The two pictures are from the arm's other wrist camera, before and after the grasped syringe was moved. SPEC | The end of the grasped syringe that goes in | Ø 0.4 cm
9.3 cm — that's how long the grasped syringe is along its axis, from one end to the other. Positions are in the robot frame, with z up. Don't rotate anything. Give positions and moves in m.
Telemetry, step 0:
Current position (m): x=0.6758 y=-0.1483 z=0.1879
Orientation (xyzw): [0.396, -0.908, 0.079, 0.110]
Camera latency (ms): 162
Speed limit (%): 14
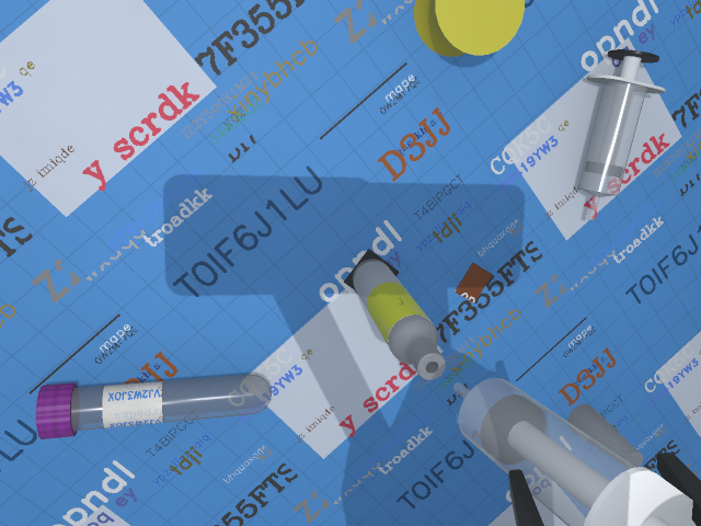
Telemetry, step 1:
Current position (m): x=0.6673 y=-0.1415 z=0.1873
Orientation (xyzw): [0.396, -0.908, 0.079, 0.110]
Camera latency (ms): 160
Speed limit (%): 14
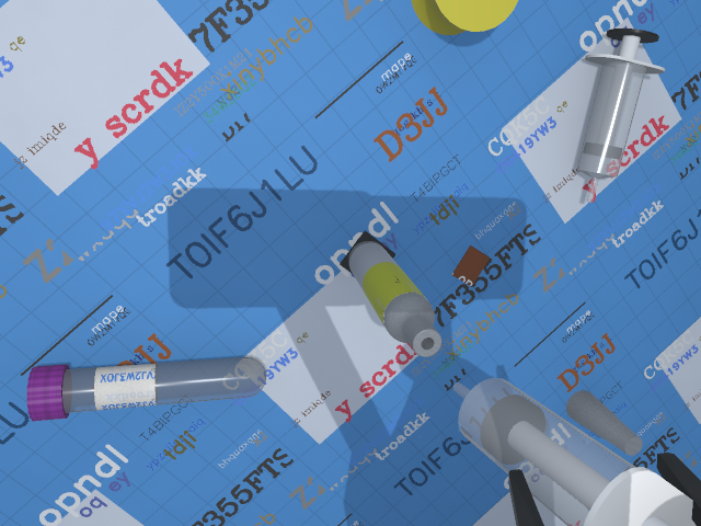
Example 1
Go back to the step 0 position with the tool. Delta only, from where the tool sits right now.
x=0.0085 y=-0.0068 z=0.0006
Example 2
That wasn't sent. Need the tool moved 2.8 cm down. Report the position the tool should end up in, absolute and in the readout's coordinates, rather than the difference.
x=0.6673 y=-0.1415 z=0.1593
